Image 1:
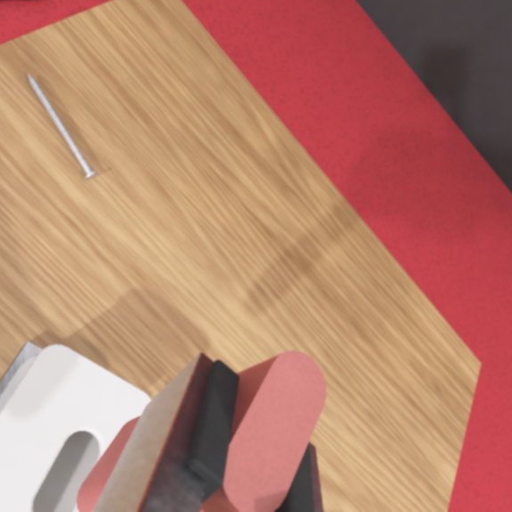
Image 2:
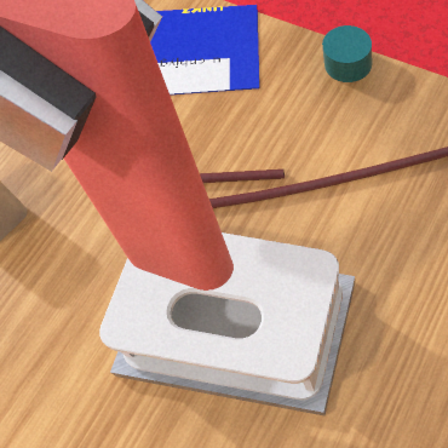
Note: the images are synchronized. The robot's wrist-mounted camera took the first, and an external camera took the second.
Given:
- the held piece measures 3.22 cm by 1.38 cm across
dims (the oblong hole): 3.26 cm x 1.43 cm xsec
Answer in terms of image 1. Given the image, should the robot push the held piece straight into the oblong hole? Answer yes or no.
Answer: No. Swing the held piece's tail end 2.1° down in the image and 4.6° away from the camera, pivoting on its leading end. Roll it 9.7° counterclockwise, as seen from its tail end. Then push it straight in.
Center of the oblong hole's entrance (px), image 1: [69, 475]
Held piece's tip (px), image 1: [120, 467]
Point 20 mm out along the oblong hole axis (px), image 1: [91, 472]
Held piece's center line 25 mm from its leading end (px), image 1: [153, 459]
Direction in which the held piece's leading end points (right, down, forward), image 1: [-0.56, 0.40, 0.72]
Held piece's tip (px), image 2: [180, 259]
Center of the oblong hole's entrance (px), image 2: [215, 313]
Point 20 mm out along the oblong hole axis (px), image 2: [200, 290]
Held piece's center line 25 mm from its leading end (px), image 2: [154, 207]
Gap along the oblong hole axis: 42 mm
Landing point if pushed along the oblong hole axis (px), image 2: [215, 314]
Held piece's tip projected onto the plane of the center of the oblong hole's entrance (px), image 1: [70, 475]
